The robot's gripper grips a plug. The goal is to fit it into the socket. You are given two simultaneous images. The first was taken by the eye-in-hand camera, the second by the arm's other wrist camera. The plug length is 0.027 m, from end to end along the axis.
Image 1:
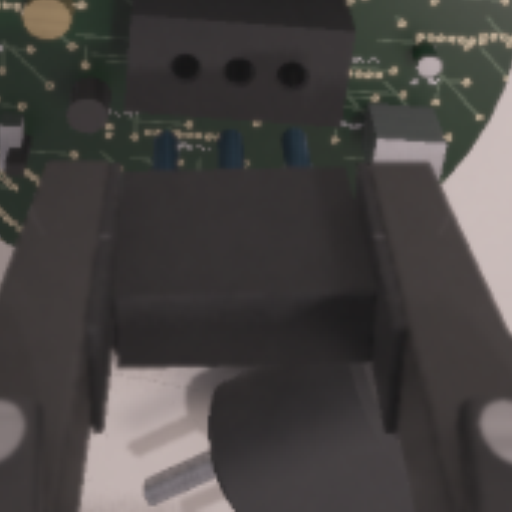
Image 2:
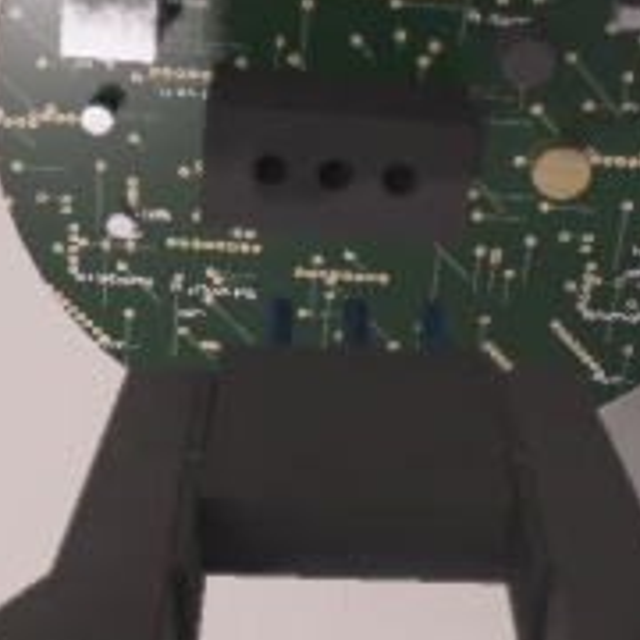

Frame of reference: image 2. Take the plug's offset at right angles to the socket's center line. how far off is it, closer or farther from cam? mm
farther, 4.2 mm
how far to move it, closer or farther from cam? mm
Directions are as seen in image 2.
closer, 4.2 mm
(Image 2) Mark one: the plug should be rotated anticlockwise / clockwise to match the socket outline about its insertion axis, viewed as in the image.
clockwise
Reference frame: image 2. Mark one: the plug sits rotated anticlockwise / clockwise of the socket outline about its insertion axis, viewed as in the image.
anticlockwise
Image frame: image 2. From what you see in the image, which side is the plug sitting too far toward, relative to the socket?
The right
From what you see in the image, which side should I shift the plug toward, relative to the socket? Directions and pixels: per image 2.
The left
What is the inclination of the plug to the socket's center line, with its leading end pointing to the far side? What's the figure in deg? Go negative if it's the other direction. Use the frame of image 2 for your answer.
-1
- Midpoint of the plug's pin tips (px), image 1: (229, 139)
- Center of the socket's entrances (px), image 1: (238, 72)
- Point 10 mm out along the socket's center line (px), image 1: (240, 117)
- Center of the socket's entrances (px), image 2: (336, 177)
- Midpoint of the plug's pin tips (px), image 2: (354, 310)
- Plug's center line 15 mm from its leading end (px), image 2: (354, 422)
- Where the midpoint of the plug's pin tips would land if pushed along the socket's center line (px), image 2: (349, 206)
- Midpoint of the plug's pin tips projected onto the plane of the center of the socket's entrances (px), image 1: (227, 48)
